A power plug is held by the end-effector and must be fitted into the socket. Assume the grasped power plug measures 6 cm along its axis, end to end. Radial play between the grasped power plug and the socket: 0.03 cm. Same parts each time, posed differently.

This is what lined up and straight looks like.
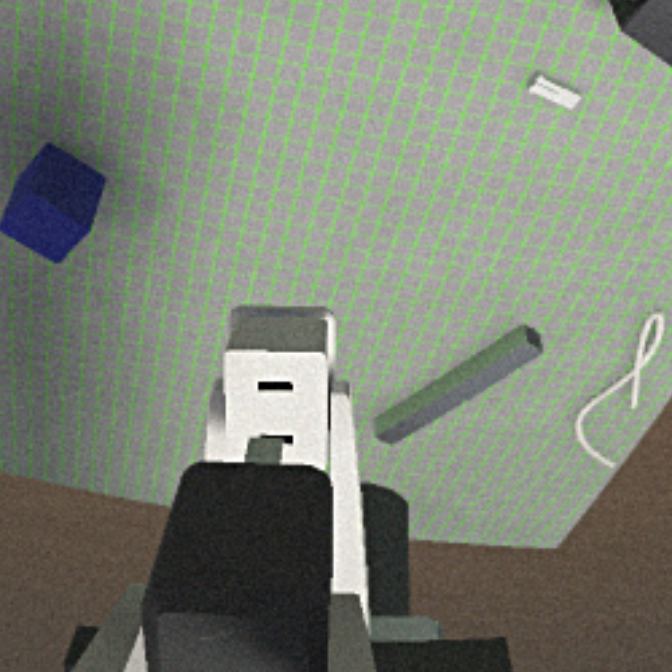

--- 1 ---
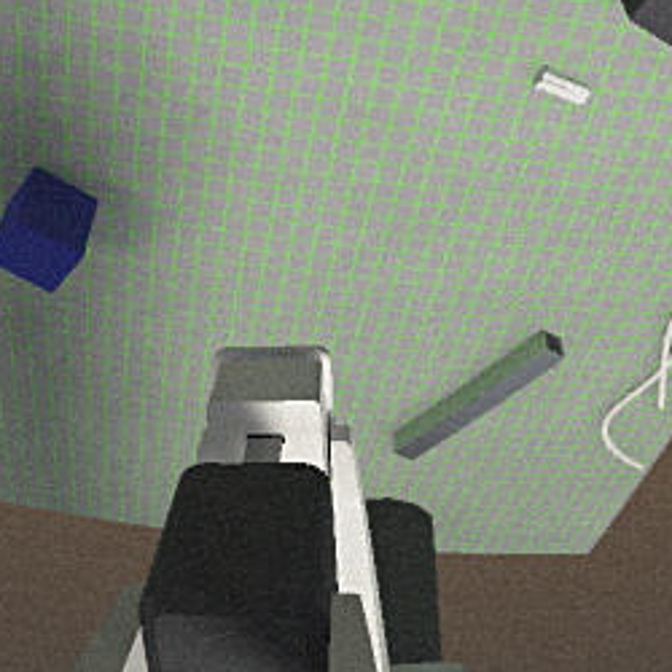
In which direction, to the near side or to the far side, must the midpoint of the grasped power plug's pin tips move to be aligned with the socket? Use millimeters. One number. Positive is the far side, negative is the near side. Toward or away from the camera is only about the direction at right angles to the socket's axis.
0.0

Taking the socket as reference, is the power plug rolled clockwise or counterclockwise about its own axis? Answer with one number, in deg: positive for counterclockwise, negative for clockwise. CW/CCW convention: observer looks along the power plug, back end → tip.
0

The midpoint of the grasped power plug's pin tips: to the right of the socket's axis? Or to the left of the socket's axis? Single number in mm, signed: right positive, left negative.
0.0

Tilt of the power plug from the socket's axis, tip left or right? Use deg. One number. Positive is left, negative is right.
0

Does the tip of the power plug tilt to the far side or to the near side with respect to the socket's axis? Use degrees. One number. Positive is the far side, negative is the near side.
0
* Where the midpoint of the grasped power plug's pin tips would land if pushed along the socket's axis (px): [267, 468]

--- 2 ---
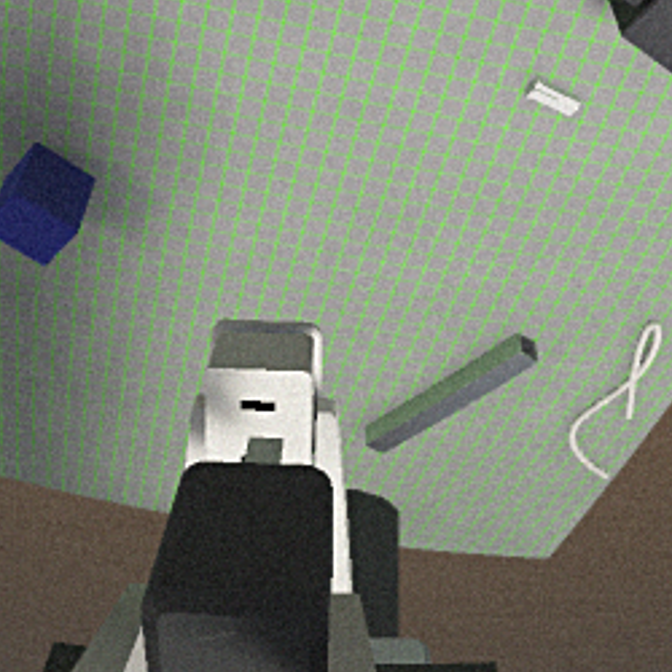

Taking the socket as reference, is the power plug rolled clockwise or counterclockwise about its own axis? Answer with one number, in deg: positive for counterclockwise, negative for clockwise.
1

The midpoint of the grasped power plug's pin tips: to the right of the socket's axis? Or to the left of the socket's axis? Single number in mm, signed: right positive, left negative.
2.8

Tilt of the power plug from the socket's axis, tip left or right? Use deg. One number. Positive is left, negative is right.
0

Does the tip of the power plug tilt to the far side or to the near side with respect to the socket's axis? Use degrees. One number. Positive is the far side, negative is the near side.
0
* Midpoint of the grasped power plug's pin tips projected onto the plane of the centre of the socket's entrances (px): [272, 434]

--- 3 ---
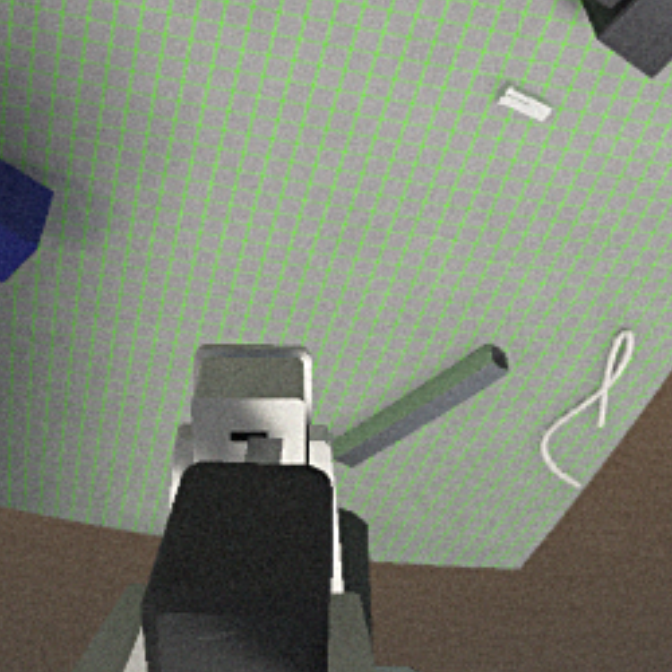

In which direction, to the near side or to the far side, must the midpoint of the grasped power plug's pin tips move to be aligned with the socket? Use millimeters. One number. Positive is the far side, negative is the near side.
-0.2

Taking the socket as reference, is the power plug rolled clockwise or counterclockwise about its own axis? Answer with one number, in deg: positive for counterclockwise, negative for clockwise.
0

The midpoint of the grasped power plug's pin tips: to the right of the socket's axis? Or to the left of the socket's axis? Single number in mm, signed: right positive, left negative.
3.3

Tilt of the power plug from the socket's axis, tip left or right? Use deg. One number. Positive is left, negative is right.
-3

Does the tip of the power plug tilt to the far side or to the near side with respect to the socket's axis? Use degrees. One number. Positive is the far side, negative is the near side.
-1
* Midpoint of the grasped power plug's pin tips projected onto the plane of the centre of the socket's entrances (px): [267, 468]

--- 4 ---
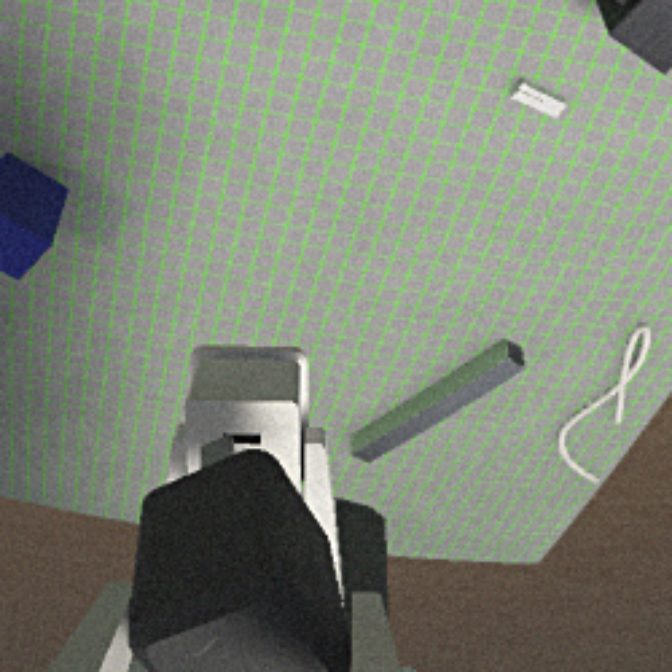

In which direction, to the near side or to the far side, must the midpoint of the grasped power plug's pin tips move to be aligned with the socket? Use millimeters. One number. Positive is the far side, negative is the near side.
0.0

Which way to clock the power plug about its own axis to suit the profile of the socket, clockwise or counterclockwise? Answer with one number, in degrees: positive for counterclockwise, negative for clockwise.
-27

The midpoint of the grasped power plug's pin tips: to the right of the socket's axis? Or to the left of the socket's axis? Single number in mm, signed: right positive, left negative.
-1.7

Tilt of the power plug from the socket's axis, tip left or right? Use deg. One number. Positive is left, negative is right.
6
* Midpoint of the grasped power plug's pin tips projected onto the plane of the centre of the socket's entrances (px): [233, 466]

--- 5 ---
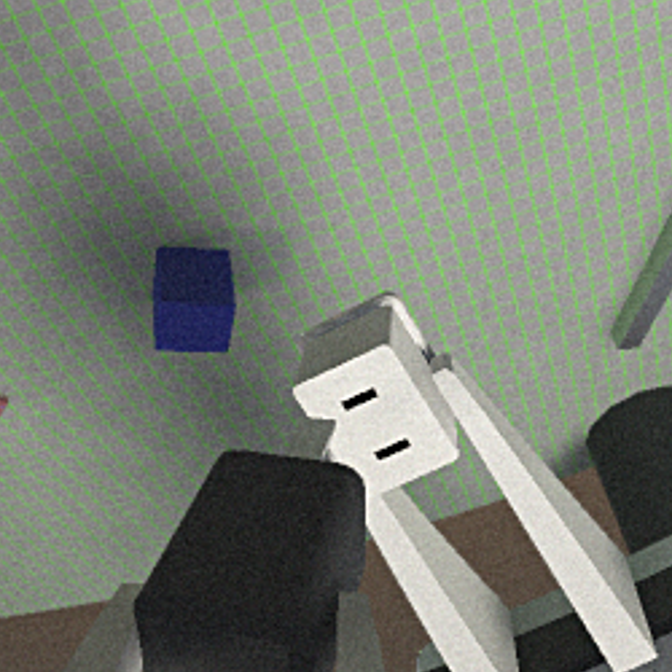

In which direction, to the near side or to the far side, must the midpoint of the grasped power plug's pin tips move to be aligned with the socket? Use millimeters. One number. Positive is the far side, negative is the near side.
-2.4

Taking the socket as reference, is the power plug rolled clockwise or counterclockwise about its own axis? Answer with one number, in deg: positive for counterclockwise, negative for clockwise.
-30

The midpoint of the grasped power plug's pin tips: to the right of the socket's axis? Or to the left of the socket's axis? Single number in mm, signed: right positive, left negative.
-9.7

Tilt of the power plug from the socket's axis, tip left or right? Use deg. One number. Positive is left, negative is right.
-8

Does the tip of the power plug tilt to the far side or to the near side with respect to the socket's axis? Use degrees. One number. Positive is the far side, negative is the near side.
-6
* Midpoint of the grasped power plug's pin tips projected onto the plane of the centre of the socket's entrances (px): [323, 429]

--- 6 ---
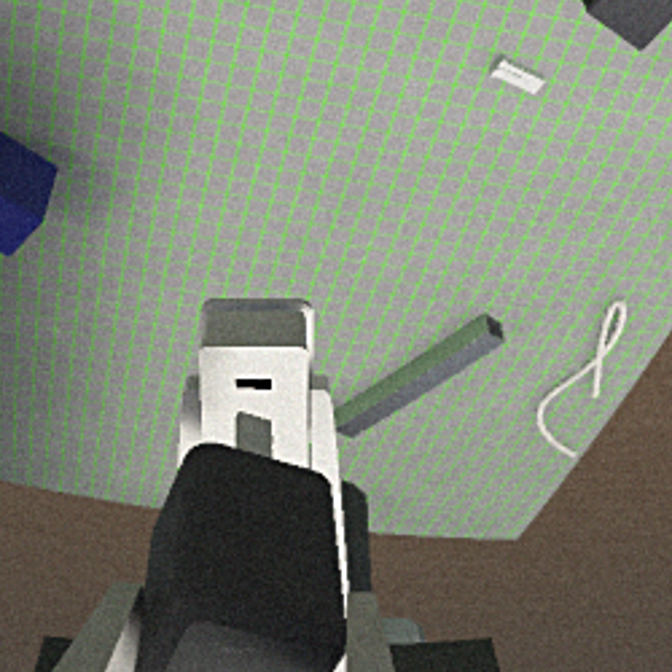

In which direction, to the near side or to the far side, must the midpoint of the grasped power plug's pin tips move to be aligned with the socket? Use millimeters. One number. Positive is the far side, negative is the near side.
0.0

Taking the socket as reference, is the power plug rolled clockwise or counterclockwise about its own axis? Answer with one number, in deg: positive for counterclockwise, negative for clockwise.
-21

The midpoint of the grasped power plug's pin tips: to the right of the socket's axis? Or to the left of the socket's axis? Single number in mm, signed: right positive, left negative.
-1.9

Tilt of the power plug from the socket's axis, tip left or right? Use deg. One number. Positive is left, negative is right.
2

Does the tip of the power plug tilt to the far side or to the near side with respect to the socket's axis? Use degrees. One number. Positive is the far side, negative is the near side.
-7
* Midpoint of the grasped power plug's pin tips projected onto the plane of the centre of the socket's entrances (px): [244, 411]

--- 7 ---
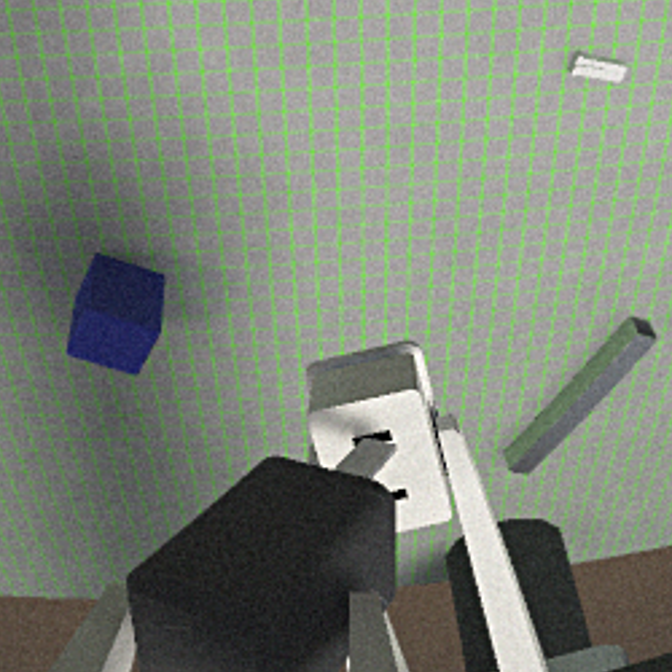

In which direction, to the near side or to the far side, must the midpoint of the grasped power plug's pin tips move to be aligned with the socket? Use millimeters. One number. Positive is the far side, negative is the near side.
0.2

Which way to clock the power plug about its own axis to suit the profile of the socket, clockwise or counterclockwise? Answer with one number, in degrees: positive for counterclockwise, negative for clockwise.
15

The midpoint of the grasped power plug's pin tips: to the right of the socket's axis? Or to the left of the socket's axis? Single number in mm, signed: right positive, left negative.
0.1

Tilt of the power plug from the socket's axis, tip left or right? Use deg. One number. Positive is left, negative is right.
-26

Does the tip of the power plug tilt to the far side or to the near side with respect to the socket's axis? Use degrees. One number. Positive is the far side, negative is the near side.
-5
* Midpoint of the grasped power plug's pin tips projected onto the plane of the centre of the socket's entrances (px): [381, 467]
